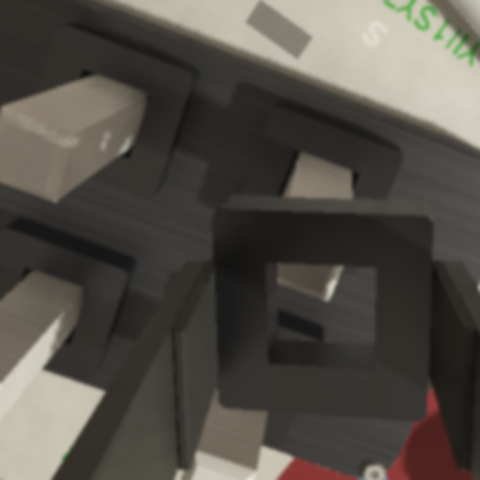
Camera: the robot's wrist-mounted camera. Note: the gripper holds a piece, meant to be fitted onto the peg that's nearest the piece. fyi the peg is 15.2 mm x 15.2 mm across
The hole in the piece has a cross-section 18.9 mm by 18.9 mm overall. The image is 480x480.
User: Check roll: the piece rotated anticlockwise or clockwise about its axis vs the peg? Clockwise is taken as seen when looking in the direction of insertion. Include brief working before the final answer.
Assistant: Across its leading end, its midline runs from (229, 290) to (429, 300)
Matched to the peg, that would run from (234, 257) to (421, 333)
So it's rolled about 21° anticlockwise
So: Anticlockwise
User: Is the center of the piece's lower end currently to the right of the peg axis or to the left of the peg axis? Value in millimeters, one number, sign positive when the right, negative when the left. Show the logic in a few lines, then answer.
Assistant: Leading end at (327, 295), peg at (306, 261)
Gap along the axis ≈ 13.1 mm
Pushed straight on, it lands at (328, 269)
Its miss has a component of 22.9 px to the right
Scale that way ≈ 4.87 px/mm
Offset = 22.9 / 4.87 = 4.7 mm
So: 4.7
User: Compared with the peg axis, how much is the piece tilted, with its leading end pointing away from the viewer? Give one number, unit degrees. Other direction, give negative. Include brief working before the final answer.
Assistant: If it were straight, the piece would be seen about 24° from end-on
It's seen about 22° from end-on
Its rear end leans 24 - 22 = 2° toward the viewer, so its leading end points away from the viewer
So: 2
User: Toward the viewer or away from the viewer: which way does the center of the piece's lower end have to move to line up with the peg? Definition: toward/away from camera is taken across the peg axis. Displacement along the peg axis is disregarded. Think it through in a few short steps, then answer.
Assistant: Leading end at (327, 295), peg at (306, 261)
Gap along the axis ≈ 13.1 mm
Pushed straight on, it lands at (328, 269)
Its miss has a component of 6.4 px away from the viewer
Scale that way ≈ 4.56 px/mm
Offset = 6.4 / 4.56 = 1.4 mm
So: Toward
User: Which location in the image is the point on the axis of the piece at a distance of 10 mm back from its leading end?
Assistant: (320, 316)
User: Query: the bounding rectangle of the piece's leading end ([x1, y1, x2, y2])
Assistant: [226, 194, 432, 393]
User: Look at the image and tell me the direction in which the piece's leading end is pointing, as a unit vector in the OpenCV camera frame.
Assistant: [0.12, -0.21, 0.97]
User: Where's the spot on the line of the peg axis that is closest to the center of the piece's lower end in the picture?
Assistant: (303, 286)
